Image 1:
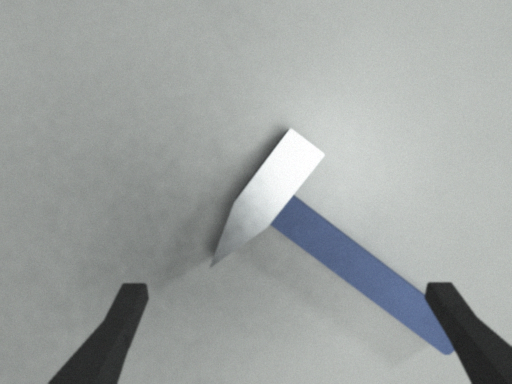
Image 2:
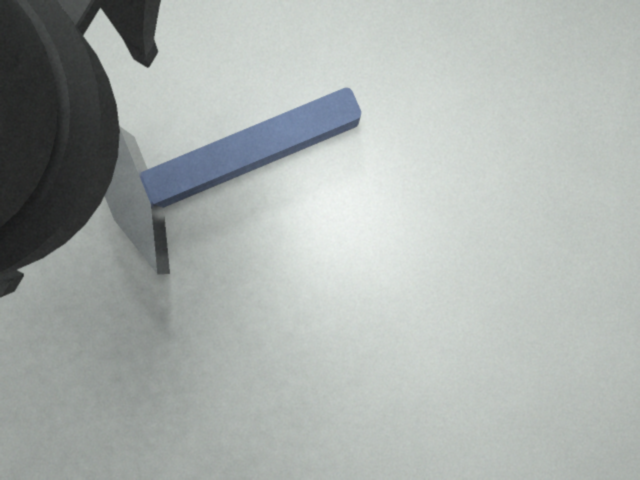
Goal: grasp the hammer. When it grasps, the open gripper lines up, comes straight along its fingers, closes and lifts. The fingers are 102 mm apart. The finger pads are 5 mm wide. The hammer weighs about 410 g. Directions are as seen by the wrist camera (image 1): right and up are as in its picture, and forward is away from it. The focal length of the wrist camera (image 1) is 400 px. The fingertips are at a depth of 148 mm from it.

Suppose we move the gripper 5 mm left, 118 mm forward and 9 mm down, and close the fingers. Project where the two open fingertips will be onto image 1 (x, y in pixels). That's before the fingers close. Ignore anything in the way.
(188, 260) and (342, 260)

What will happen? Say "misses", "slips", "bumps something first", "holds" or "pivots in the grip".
bumps something first
